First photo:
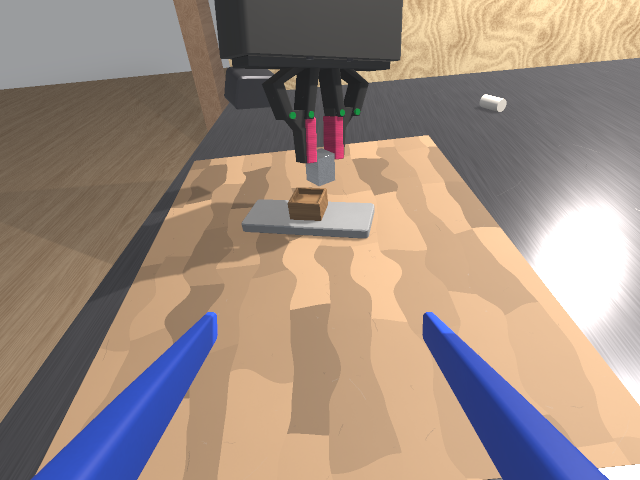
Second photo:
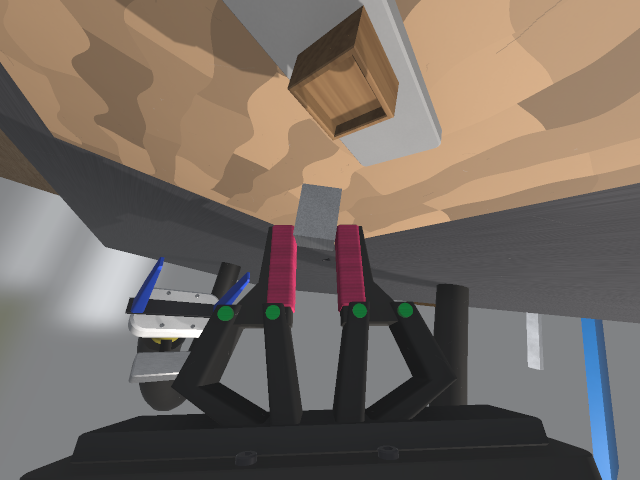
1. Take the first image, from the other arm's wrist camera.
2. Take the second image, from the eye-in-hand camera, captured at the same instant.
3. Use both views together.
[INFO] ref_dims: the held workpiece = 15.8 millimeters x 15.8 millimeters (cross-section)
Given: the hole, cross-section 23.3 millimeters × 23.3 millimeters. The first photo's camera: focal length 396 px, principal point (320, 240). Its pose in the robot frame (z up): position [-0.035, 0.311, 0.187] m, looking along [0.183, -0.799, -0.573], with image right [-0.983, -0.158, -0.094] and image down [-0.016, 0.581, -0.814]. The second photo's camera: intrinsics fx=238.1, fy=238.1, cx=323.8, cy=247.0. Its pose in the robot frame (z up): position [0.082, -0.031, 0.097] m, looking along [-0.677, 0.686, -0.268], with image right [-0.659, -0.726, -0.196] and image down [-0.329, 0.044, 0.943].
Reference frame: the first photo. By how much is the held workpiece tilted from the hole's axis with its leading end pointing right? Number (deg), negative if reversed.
-3
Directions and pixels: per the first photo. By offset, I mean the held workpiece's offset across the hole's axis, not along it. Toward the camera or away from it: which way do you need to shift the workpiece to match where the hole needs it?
Away
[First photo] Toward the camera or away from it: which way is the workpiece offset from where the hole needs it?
Toward
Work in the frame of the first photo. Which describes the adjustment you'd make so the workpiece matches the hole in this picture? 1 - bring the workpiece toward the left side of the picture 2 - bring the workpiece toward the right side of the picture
1
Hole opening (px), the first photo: (307, 195)
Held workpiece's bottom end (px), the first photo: (320, 180)
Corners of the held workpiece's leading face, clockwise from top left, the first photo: (306, 179), (322, 174), (335, 180), (319, 186)
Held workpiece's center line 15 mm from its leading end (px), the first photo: (319, 161)
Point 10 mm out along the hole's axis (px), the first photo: (306, 184)
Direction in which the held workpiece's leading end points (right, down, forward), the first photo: [0.05, 0.83, 0.55]
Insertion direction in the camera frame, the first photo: [0.09, 0.81, 0.57]
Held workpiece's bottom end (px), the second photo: (322, 195)
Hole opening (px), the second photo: (341, 104)
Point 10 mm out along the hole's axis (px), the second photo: (336, 126)
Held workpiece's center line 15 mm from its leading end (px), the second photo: (316, 228)
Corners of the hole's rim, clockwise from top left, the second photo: (295, 91), (351, 56), (385, 115), (333, 136)
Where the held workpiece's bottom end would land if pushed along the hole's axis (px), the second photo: (332, 149)
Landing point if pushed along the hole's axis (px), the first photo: (323, 206)
